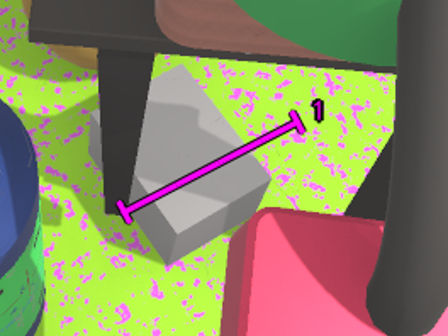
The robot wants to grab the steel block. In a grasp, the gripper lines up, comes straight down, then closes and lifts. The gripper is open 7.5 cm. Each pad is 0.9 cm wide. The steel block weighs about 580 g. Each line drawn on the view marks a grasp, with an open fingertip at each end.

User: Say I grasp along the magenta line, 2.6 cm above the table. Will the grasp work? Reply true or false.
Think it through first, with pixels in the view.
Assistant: Open fingertips: [124, 212] and [297, 122]
Way in: clear.
The fingers overlap it by 0.6 cm from their tips.
Width at the pads: 4.1 cm
Once gripped, the pads press on it about 5° from head-on.
Weight: about 580 g
Center of mass: [174, 165], 1.1 cm horizontally from the middle of where it's gripped
The pads can hold that.
Answer: true
